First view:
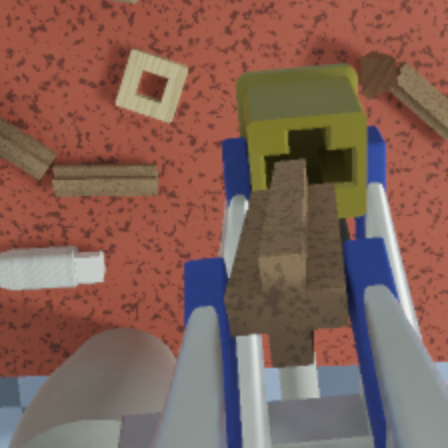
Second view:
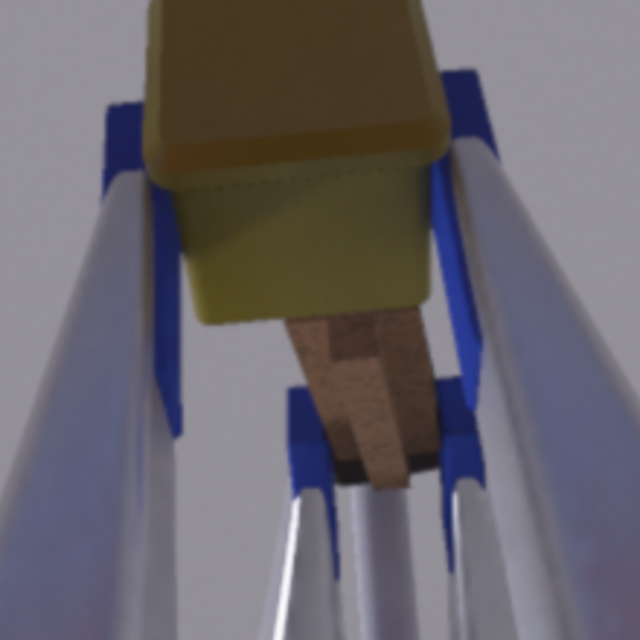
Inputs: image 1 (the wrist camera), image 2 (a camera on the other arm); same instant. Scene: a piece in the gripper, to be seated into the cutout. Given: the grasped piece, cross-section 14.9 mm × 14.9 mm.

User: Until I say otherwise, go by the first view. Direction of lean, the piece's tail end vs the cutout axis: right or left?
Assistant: Left
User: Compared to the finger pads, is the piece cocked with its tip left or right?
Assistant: Right
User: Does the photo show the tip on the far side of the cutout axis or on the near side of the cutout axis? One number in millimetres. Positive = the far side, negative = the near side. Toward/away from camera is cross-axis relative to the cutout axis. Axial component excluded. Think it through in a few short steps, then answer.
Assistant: Tip at x=294, y=200, cutout at x=309, y=170
Gap along the axis ≈ 13.5 mm
Pushed straight in, it lands at x=287, y=167
Its miss has a component of 8.2 px to the near side
Scale that way ≈ 4.6 px/mm
Offset = 8.2 / 4.6 = 1.8 mm
Answer: -1.8
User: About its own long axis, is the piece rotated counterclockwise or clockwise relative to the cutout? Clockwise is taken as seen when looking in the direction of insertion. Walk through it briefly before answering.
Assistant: Across its tip, its midline runs from x=253, y=205 to x=335, y=196
Matched to the cutout, that would run from x=252, y=203 to x=335, y=198
So it's rolled about 3° counterclockwise
Answer: Counterclockwise
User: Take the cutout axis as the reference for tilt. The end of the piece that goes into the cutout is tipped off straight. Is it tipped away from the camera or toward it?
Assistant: away
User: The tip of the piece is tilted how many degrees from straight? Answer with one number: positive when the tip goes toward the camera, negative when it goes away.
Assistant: -14°
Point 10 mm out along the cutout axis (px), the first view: x=314, y=195
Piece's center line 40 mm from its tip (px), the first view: x=288, y=283
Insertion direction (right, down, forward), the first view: [-0.06, -0.53, 0.85]
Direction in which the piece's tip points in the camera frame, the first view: [0.06, -0.33, 0.94]
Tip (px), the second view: x=349, y=295
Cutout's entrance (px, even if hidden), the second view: x=305, y=225
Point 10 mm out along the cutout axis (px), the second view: x=311, y=287
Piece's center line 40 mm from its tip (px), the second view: x=381, y=415
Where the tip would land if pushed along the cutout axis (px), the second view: x=344, y=212
